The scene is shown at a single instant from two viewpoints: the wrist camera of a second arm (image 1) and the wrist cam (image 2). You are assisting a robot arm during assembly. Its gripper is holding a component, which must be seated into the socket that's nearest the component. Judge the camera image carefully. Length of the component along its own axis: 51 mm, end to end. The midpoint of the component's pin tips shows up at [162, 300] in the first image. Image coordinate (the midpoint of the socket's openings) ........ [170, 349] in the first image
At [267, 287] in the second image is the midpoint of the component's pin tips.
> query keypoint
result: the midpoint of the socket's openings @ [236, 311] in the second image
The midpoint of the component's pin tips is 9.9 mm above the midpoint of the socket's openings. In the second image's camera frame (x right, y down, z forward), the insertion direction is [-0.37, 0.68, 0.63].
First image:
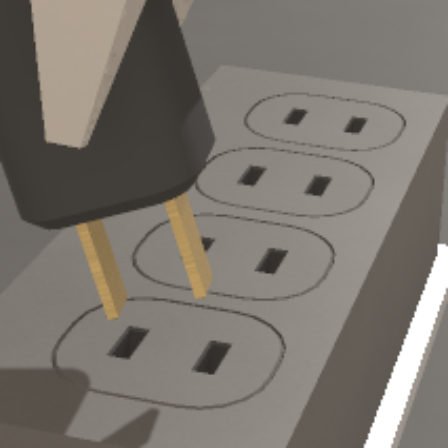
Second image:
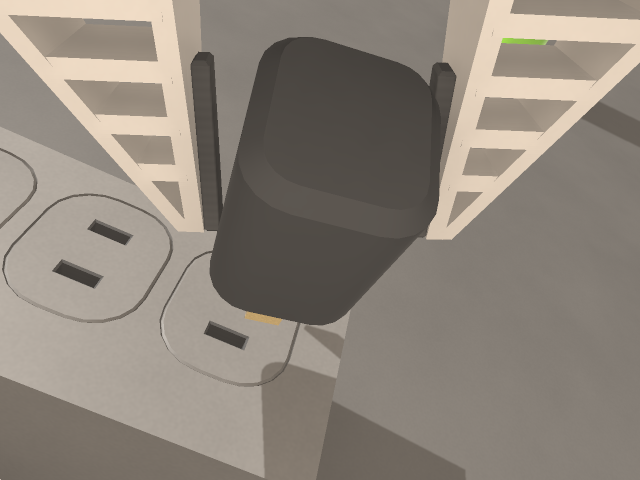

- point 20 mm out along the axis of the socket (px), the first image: [172, 225]
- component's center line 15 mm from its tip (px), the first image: [129, 202]
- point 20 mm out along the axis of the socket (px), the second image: [268, 243]
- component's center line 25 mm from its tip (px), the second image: [299, 225]
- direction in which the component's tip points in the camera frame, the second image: [-0.27, 0.44, 0.86]
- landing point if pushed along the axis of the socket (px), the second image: [252, 318]
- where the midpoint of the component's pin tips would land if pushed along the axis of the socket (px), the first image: [161, 361]
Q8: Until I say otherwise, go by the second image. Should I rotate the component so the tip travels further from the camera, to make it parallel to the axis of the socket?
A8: no
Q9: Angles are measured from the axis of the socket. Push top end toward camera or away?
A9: away
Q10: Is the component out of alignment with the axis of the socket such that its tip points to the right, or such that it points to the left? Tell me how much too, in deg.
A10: right, 0.1 deg
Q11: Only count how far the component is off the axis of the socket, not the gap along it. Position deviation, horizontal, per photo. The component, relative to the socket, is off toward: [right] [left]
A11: Right
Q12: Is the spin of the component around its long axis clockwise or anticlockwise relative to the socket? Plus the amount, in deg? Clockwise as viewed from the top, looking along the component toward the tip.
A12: anticlockwise, 10.8 deg
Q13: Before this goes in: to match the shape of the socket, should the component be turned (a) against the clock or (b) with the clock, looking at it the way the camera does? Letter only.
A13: b
